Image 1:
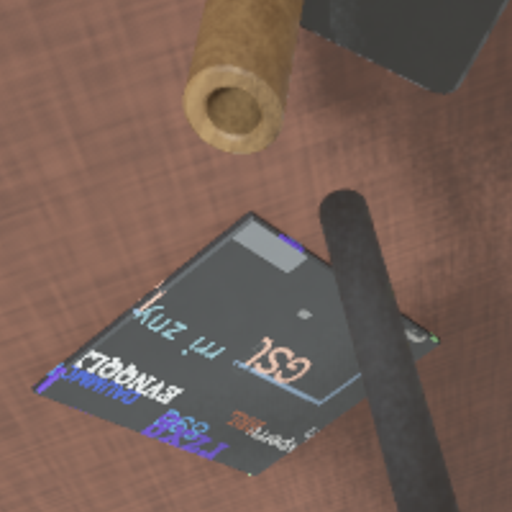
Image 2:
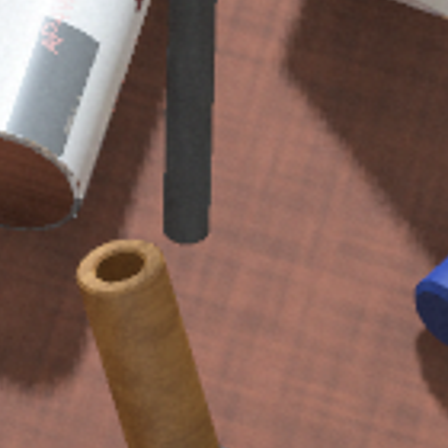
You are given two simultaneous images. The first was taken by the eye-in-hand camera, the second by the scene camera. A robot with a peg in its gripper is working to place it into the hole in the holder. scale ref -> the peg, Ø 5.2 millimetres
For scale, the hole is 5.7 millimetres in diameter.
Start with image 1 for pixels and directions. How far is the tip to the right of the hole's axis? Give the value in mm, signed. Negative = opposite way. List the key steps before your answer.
Tip at (342, 208), hole at (232, 113)
Gap along the axis ≈ 8.6 mm
Pushed straight in, it lands at (348, 156)
Its miss has a component of 121.6 px to the right
Scale that way ≈ 9.73 px/mm
Offset = 121.6 / 9.73 = 12.5 mm
Final answer: 12.5

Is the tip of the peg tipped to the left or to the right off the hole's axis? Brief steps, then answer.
Tip at (342, 208)
30 mm back along its center line: (401, 414)
If it were straight, that would be at (316, 424)
The difference has a component of 80.9 px to the right
At about 10.99 px/mm, that's 80.9 / 10.99 = 7.4 mm
Its rear end leans asin(7.4 / 30) = 14° that way, so its tip points to the left
Final answer: Left

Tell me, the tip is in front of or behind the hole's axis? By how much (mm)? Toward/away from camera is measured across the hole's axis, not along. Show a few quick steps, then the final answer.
Image 1: tip at (342, 208), hole at (232, 113)
Image 2: tip at (186, 231), hole at (119, 265)
Let g be the gap along the axis, d the offset away from image 1's camera, and s the offset to the right in image 1
s ≈ 12.5 mm
In image 1 it looks 5.7 mm out along the axis: 0.59 g + 0.8 d - 0.06 s = 5.7
In image 2 it looks 1.5 mm out along the axis: 0.82 g - 0.43 d - 0.38 s = 1.5
Solving: g = 8.5 mm, d = 1.8 mm
Final answer: 1.8 mm behind

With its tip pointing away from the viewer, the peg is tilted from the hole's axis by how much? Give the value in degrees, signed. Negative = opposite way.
5
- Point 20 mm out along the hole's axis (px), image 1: (206, 243)
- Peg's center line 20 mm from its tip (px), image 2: (190, 90)
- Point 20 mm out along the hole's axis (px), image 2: (77, 124)
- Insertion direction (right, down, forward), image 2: [0.29, 0.85, 0.43]
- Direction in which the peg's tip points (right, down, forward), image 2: [0.05, 0.85, 0.53]
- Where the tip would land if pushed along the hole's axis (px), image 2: (203, 292)

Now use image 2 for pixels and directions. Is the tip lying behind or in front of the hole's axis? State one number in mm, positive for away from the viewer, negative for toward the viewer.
-9.5
